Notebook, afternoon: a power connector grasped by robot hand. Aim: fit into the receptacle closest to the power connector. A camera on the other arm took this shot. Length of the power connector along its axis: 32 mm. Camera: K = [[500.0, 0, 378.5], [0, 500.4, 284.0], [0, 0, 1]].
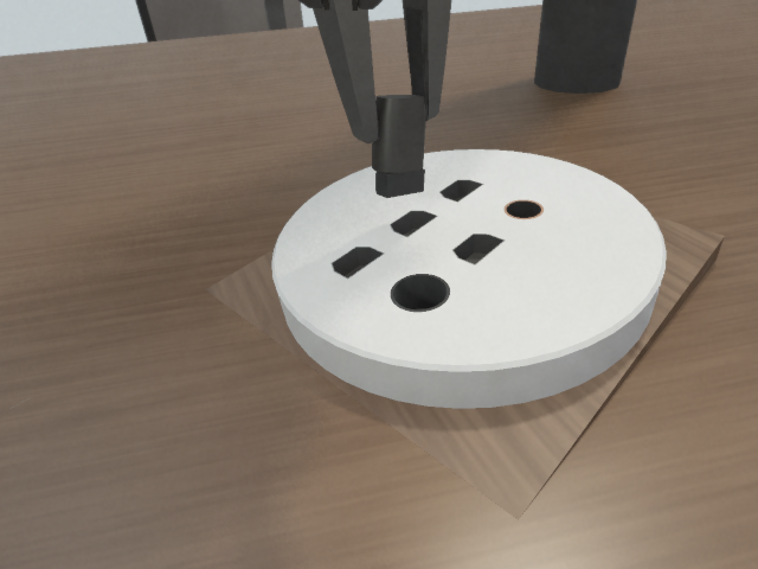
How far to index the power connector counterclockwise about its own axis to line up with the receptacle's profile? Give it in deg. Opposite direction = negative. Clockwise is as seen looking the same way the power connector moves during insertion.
10
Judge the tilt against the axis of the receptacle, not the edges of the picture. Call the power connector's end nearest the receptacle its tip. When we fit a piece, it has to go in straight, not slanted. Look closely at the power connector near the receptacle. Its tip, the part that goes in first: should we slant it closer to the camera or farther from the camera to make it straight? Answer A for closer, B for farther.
B
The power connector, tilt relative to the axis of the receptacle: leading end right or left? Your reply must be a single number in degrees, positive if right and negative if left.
-8
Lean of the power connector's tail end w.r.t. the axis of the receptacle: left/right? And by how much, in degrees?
right, 8 deg
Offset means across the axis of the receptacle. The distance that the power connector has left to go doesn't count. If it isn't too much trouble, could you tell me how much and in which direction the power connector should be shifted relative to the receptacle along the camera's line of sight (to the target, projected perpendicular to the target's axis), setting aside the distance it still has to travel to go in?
1.5 mm away from the camera
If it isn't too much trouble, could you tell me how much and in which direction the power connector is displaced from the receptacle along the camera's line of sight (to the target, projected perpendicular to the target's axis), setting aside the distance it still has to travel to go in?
1.5 mm toward the camera
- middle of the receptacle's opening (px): [411, 221]
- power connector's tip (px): [396, 191]
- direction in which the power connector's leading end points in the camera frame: [-0.02, 0.90, 0.43]
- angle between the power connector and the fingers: 15 deg
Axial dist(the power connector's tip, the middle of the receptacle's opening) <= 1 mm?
no
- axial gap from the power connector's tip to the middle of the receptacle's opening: 14.0 mm
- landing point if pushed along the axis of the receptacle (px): [400, 225]
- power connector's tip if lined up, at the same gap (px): [408, 188]
